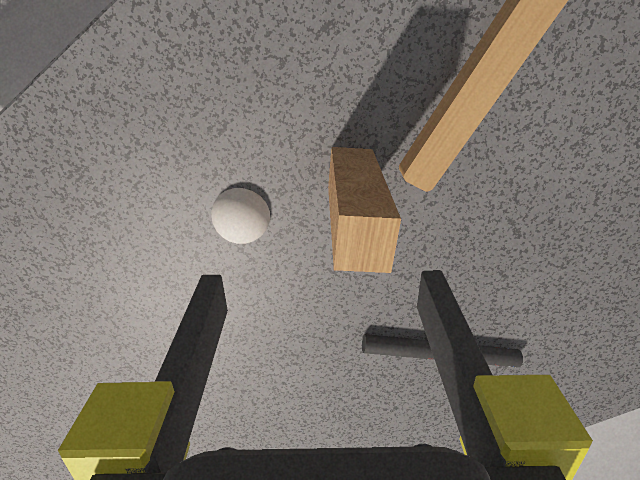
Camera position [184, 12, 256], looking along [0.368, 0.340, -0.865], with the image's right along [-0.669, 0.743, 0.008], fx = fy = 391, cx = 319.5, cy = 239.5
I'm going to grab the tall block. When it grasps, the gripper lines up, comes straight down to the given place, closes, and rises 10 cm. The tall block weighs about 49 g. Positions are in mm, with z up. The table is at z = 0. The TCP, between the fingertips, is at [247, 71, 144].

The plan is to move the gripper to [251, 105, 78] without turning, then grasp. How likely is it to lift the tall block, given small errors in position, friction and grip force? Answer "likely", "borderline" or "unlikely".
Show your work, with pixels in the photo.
Open fingertips: [298, 253] and [426, 251]
Their height above the table: 78 mm
Way in: clear.
The fingers overlap it by 24 mm from their tips.
Width at the pads: 27 mm
Once gripped, the pads press on it head-on.
Weight: about 49 g
Center of mass: [356, 199], 14 mm horizontally from the middle of where it's gripped
The pads can hold that.
Answer: likely

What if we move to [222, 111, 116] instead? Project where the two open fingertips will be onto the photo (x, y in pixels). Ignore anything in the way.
[348, 267] and [507, 264]

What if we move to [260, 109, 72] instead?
[293, 262] and [416, 260]

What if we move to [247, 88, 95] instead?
[275, 248] and [418, 245]
